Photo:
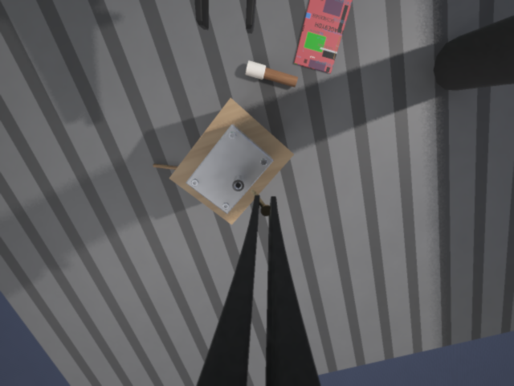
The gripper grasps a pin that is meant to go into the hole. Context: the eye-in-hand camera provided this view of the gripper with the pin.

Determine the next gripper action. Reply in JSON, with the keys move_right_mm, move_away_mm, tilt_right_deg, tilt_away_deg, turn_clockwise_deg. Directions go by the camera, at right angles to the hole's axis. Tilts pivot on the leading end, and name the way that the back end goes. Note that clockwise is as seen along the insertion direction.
{"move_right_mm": -9.8, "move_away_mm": -0.9, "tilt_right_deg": -11, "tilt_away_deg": 0, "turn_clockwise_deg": 0}
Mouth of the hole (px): (238, 185)
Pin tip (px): (251, 189)
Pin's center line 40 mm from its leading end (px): (266, 210)
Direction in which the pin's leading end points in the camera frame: [-0.22, -0.30, 0.93]
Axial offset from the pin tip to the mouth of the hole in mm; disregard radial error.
Hard to tell from this far: about 0 to 15 mm. A closer look would settle it.
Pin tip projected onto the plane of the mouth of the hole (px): (251, 187)
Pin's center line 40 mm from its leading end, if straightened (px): (252, 210)
